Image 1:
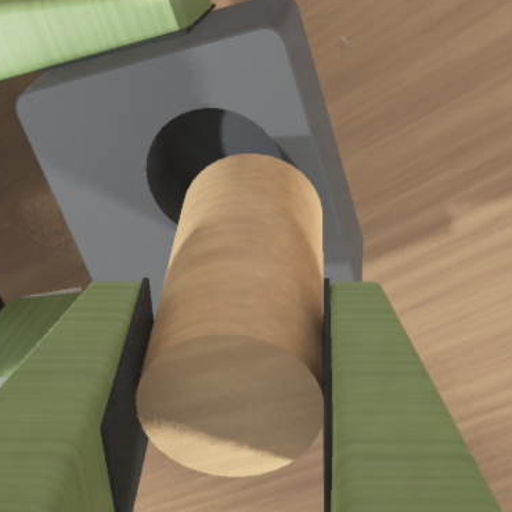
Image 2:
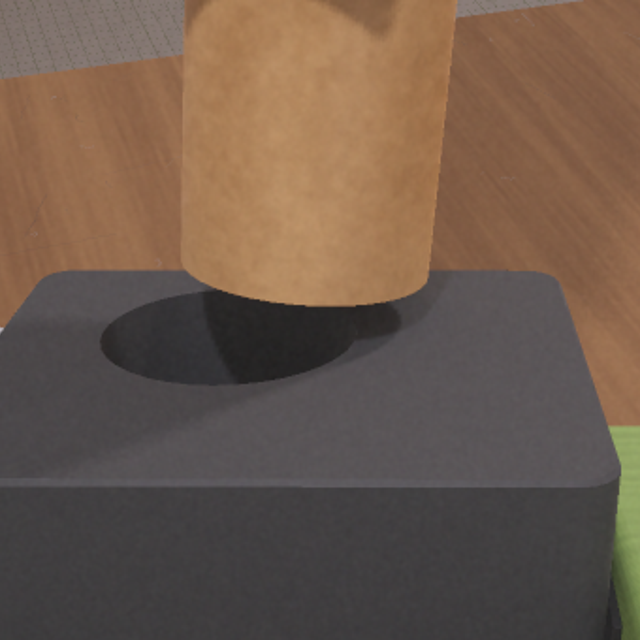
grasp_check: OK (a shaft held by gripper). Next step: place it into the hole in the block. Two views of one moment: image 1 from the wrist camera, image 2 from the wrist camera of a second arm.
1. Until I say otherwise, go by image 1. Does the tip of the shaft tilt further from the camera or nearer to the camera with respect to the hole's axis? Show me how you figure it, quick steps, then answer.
If it were straight, the shaft would be seen about 26° from end-on
It's seen about 29° from end-on
Its rear end leans 29 - 26 = 3° further from the camera, so its tip points nearer to the camera
Answer: Nearer

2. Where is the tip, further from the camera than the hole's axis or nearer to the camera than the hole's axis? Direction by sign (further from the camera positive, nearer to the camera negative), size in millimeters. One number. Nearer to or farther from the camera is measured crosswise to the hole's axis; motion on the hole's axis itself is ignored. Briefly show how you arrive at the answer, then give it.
Image 1: tip at x=252, y=217, hole at x=215, y=175
Image 2: tip at x=305, y=265, hole at x=229, y=333
Let g be the gap along the axis, d the offset away from image 1's camera, and s the offset to the right in image 1
s ≈ 7.8 mm
In image 1 it looks 3.8 mm out along the axis: 0.41 g + 0.91 d - 0.06 s = 3.8
In image 2 it looks 5.7 mm out along the axis: 0.93 g - 0.25 d + 0.27 s = 5.7
Solving: g = 4.6 mm, d = 2.6 mm
Answer: +2.6

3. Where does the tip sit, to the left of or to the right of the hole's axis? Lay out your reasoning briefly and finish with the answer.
Tip at x=252, y=217, hole at x=215, y=175
Gap along the axis ≈ 4.6 mm
Pushed straight in, it lands at x=256, y=205
Its miss has a component of 48.1 px to the right
Scale that way ≈ 6.2 px/mm
Offset = 48.1 / 6.2 = 7.8 mm
Answer: Right

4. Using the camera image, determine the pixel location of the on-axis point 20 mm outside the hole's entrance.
x=194, y=229

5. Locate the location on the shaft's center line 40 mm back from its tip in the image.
x=234, y=376

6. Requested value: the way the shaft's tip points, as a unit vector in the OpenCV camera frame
[0.00, -0.58, 0.82]

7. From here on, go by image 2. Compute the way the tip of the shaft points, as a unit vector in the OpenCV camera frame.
[-0.09, 0.89, 0.45]

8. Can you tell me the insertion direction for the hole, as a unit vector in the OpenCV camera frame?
[0.00, 0.88, 0.48]

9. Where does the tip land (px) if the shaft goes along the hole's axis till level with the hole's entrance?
x=307, y=313
